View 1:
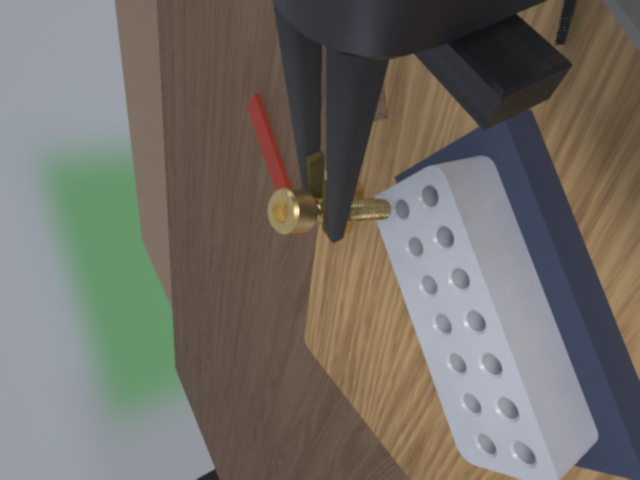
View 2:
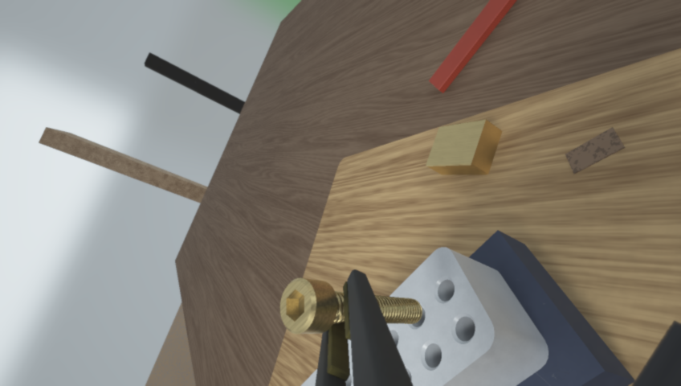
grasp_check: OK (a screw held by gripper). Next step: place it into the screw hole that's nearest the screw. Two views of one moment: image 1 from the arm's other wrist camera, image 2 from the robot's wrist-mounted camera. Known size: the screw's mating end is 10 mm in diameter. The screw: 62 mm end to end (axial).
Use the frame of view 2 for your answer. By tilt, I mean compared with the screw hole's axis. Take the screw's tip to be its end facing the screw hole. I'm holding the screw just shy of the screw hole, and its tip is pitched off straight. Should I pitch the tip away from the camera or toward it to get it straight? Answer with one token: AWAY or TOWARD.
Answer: TOWARD
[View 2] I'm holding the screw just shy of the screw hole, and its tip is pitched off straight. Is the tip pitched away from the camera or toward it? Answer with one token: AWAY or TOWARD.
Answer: AWAY
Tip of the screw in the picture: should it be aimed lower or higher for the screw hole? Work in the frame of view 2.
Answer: lower
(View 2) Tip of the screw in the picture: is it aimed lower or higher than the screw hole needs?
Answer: higher
